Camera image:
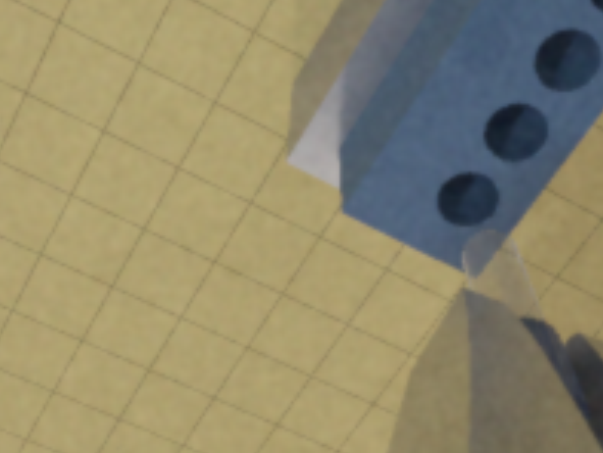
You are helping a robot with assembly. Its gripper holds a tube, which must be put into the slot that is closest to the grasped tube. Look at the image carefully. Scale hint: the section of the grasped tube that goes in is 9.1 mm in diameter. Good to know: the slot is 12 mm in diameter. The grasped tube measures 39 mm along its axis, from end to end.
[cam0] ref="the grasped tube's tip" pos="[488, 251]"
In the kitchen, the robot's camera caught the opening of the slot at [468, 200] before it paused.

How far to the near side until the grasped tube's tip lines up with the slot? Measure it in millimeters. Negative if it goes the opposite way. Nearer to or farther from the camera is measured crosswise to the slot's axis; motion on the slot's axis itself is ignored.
-5.4

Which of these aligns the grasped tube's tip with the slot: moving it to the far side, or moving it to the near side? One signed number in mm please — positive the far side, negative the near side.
5.4

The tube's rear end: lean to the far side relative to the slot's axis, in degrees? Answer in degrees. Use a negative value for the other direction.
0
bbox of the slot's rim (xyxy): [437, 173, 499, 227]
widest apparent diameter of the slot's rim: 62 px
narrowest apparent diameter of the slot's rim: 54 px
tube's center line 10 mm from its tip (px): [499, 286]
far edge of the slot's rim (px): [476, 225]
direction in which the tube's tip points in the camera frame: [-0.01, -0.42, 0.91]
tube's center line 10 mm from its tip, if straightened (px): [499, 286]
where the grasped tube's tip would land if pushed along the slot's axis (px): [463, 175]
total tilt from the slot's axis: 0°
